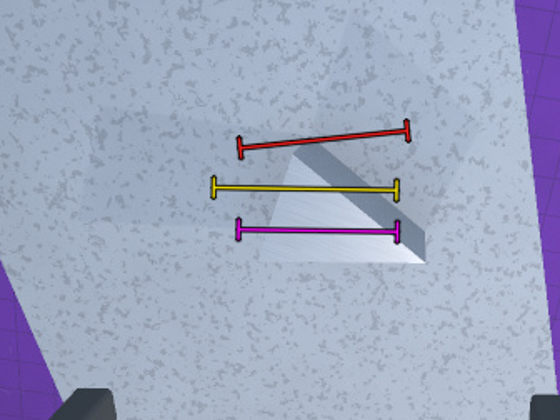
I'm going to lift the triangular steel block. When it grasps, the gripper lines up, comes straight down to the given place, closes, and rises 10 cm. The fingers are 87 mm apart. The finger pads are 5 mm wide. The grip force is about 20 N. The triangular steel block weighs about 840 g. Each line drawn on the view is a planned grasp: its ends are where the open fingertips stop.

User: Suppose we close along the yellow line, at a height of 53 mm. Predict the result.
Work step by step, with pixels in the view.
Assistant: Open fingertips: [213, 187] and [396, 190]
Way in: clear.
Between the pads: nothing. They close 9 mm short of it.
Answer: The fingers miss it, and close on air.
